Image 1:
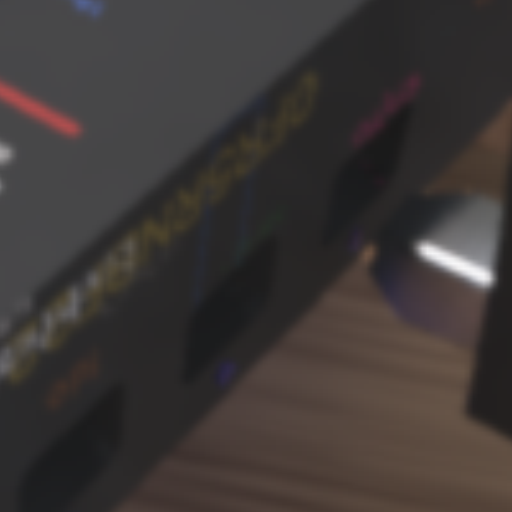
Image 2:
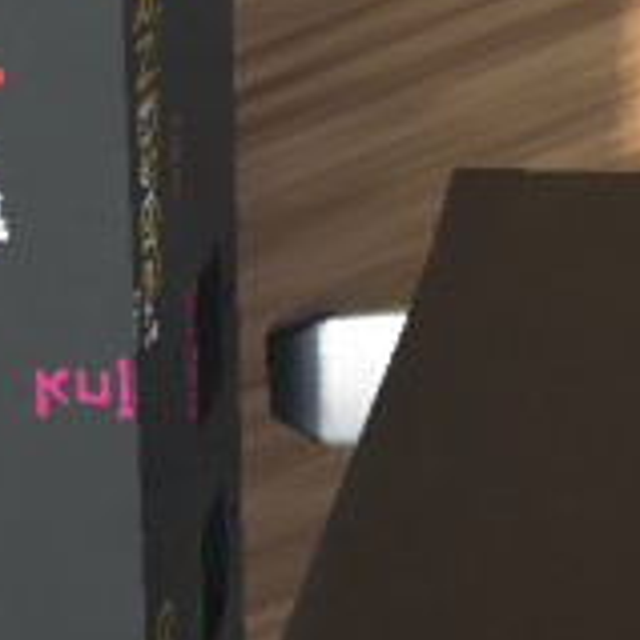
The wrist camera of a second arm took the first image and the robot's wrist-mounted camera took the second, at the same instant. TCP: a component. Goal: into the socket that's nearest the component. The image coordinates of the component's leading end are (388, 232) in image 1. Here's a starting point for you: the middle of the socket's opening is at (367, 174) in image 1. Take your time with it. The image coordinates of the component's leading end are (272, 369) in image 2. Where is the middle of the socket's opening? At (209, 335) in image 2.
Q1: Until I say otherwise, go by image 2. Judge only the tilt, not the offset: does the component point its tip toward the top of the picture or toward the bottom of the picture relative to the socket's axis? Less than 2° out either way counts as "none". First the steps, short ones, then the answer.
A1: Tip at (272, 369)
10 mm back along its center line: (403, 360)
If it were straight, that would be at (404, 373)
The difference has a component of 12.3 px toward the top of the picture
At about 13.31 px/mm, that's 12.3 / 13.31 = 0.9 mm
Its rear end leans asin(0.9 / 10) = 5° that way, so its tip points toward the bottom of the picture
So: Down
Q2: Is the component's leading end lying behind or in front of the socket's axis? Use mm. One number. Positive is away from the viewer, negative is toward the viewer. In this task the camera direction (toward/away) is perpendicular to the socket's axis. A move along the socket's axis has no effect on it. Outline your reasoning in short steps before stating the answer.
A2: Image 2: tip at (272, 369), socket at (209, 335)
Image 1: tip at (388, 232), socket at (367, 174)
Let g be the gap along the axis, d the offset away from image 2's camera, and s the offset downward in image 2
s ≈ 2.5 mm
In image 2 it looks 4.8 mm out along the axis: 0.98 g + 0.19 d = 4.8
In image 1 it looks 3.4 mm across the axis (down is positive): 0.95 d + 0.32 s = 3.4
Solving: g = 4.4 mm, d = 2.7 mm
So: 2.7
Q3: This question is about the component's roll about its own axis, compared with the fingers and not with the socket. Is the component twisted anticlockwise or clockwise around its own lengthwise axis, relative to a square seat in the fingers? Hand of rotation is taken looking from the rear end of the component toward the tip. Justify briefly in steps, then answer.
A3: Across its tip, its midline runs from (268, 329) to (276, 409)
Square in the fingers, that would run from (267, 332) to (277, 407)
So it's rolled about 9° clockwise
So: Clockwise
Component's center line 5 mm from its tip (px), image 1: (444, 258)
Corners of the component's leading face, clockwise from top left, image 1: (411, 191), (398, 235), (365, 274), (378, 230)
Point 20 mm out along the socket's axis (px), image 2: (477, 342)
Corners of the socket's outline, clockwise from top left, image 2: (220, 236), (223, 381), (198, 438), (194, 283)
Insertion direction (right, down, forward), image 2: [-1.00, -0.03, -0.02]
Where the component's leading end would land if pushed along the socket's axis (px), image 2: (214, 368)
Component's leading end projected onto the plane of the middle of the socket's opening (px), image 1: (342, 208)
